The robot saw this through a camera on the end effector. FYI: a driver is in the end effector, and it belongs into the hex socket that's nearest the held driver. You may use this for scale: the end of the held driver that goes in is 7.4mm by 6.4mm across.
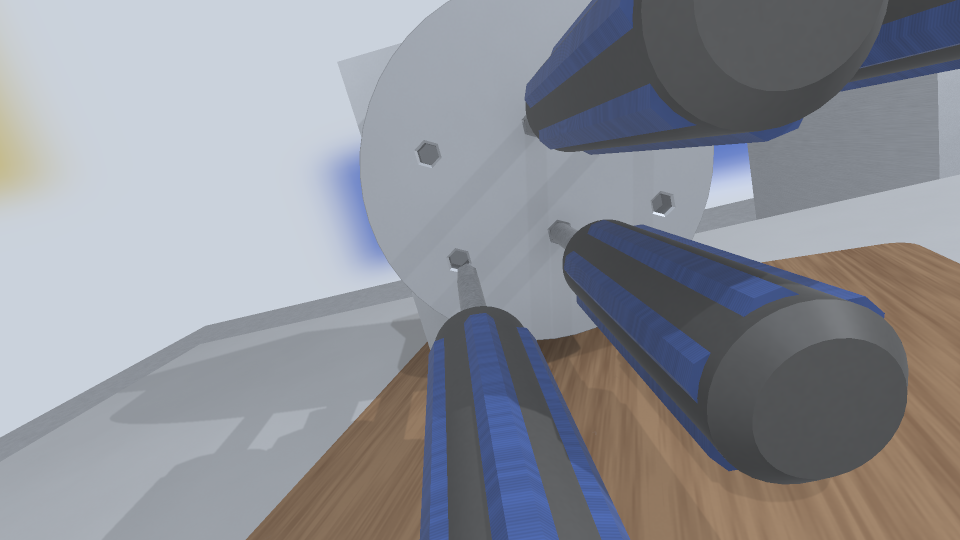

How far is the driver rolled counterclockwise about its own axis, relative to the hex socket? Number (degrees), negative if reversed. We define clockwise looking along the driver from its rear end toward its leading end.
-15
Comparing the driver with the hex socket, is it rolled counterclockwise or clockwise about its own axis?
clockwise
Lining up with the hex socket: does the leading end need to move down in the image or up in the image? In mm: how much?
2.6 mm up
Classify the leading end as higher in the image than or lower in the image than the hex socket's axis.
lower
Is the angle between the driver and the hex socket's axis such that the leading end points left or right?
left
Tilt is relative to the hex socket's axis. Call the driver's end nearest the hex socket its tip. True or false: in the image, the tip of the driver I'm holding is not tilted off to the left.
False
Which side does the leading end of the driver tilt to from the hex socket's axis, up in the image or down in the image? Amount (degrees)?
3 degrees up
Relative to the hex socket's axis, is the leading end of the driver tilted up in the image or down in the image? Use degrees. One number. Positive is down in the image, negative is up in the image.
-3
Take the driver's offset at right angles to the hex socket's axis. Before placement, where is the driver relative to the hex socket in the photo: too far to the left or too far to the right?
It's too far to the right.
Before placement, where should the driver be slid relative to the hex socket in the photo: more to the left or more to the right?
It should be slid more to the left.
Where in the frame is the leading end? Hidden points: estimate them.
[466, 273]
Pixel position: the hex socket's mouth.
[459, 260]
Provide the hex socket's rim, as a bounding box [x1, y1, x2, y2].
[448, 250, 468, 270]
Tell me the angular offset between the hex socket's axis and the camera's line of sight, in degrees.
12
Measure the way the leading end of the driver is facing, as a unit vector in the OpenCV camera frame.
[-0.07, -0.30, 0.95]
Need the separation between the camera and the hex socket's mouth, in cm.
16.8 cm
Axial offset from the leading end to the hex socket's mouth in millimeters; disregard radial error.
Can't tell exactly when looking along the axis: about 0 to 17 mm. A side view would help.
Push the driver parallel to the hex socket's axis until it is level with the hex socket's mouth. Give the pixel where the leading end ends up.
[466, 267]
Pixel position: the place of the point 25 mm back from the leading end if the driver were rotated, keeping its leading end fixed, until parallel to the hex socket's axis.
[468, 292]
